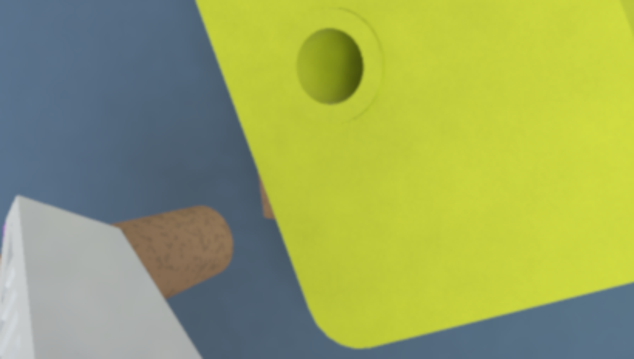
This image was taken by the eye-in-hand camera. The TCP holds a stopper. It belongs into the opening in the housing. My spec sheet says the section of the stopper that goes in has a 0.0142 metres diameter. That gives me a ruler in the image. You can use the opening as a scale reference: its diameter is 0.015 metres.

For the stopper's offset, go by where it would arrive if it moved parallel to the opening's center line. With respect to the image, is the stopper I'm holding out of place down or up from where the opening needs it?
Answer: down
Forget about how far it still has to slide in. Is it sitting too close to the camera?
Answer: Yes
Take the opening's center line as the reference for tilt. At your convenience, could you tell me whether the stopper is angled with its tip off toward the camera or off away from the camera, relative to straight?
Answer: Toward
